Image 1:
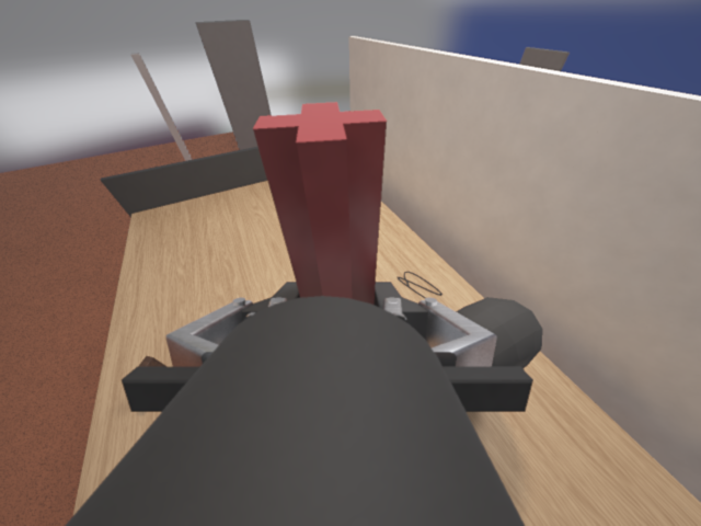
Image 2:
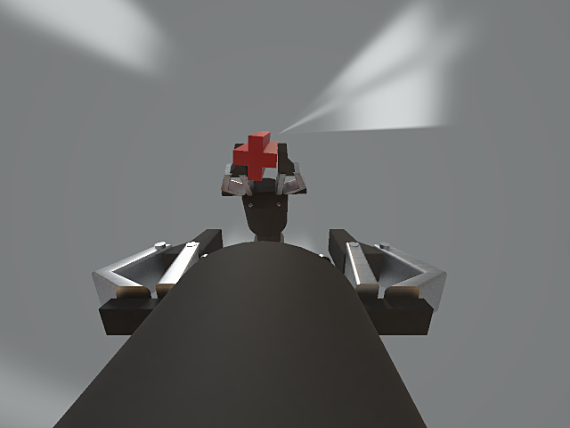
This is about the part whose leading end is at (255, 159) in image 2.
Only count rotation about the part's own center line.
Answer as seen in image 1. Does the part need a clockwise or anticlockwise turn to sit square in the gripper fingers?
clockwise

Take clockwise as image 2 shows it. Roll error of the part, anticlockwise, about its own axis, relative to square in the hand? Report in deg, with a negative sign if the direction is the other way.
-6
